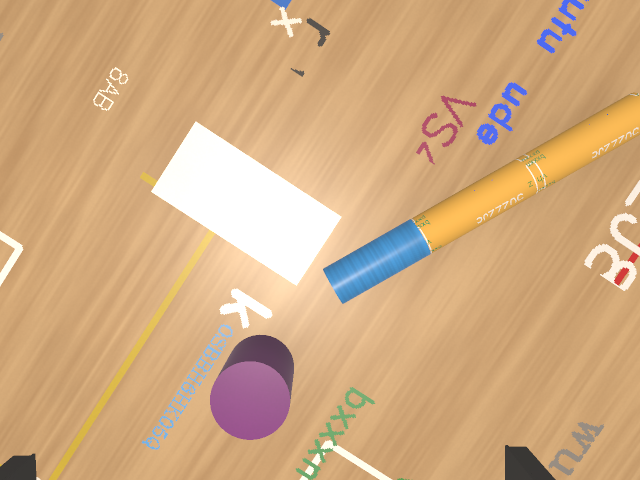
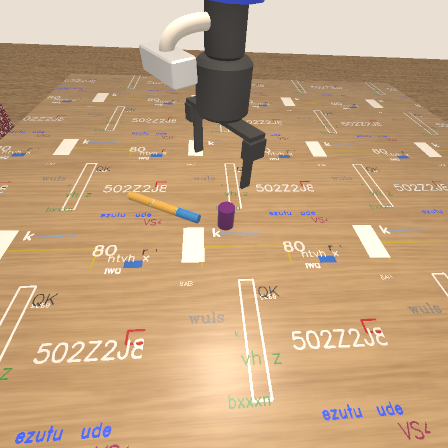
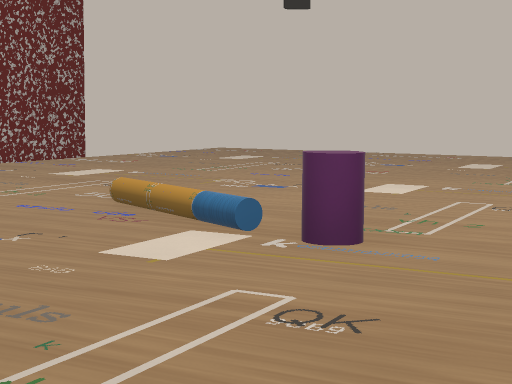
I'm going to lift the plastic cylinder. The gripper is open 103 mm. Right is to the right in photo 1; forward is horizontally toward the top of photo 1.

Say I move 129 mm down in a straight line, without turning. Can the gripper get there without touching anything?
No.
